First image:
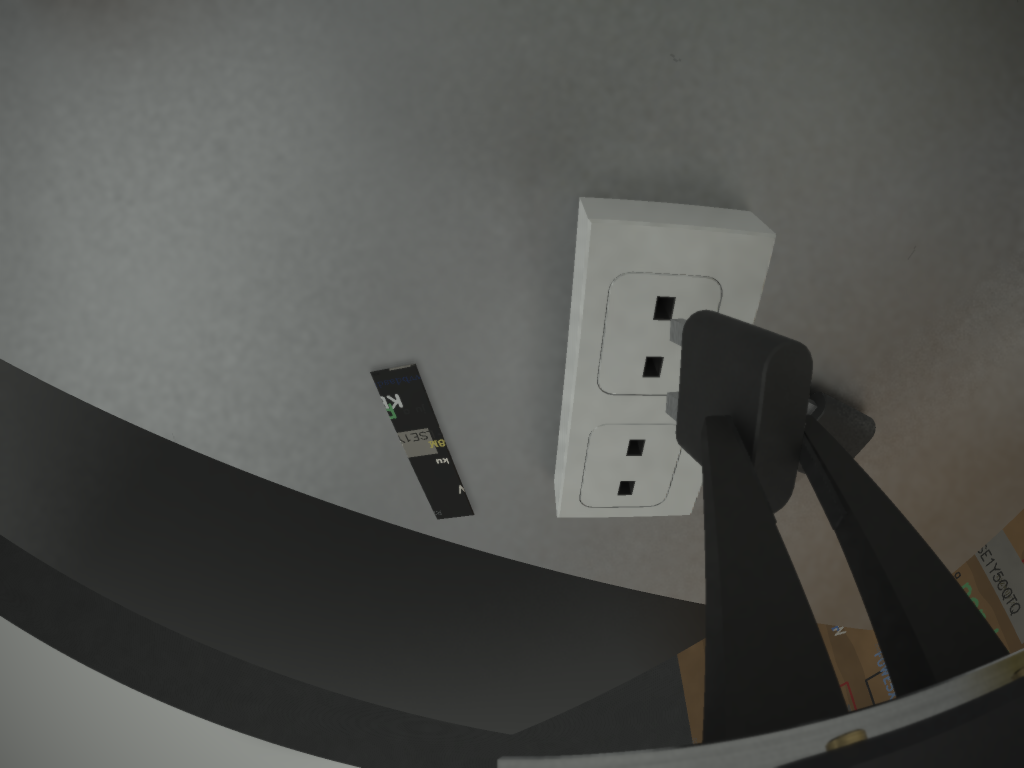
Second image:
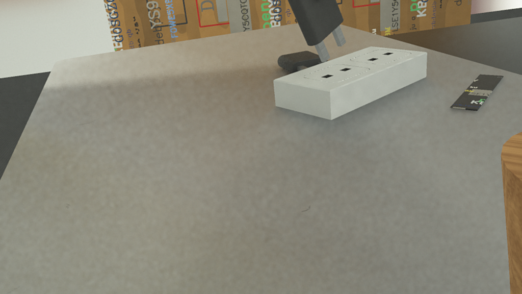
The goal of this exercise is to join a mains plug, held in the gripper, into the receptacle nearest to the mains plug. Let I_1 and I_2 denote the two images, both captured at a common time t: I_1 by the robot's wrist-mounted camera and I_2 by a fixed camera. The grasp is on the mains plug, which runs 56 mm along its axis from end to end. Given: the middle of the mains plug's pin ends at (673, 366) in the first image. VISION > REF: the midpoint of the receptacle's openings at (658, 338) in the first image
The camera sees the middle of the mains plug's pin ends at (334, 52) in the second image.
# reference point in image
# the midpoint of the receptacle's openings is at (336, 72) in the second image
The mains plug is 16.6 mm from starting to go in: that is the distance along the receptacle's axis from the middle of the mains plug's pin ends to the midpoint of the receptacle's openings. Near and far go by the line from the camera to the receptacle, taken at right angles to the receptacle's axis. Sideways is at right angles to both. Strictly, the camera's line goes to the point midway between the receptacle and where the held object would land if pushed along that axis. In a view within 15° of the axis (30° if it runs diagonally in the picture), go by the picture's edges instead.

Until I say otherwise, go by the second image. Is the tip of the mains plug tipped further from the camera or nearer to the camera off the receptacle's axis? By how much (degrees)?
further, 10°
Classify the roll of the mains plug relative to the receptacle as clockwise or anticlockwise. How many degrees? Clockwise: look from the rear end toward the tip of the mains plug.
anticlockwise, 1°
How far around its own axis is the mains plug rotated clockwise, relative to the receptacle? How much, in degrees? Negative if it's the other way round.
-1
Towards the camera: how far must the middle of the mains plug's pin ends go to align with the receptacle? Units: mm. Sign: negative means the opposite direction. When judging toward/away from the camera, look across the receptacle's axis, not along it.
-0.2
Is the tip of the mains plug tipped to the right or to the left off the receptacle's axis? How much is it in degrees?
right, 19°
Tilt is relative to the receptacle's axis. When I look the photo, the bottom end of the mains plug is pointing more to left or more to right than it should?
right
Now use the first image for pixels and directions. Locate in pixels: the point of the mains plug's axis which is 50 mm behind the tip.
(766, 425)
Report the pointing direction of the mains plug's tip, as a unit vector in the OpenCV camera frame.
[-0.14, -0.28, 0.95]
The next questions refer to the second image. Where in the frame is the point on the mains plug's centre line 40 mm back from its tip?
(314, 5)
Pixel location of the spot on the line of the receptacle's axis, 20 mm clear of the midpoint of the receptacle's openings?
(335, 47)
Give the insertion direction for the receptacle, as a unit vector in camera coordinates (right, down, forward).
[0.10, 0.91, 0.39]
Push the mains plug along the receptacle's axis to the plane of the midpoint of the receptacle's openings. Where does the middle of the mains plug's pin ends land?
(335, 73)
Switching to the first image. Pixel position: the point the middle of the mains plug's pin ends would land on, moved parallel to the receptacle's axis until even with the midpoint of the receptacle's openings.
(661, 336)
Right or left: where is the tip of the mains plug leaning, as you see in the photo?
left
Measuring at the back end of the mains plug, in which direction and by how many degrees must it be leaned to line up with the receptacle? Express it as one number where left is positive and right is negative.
+16°
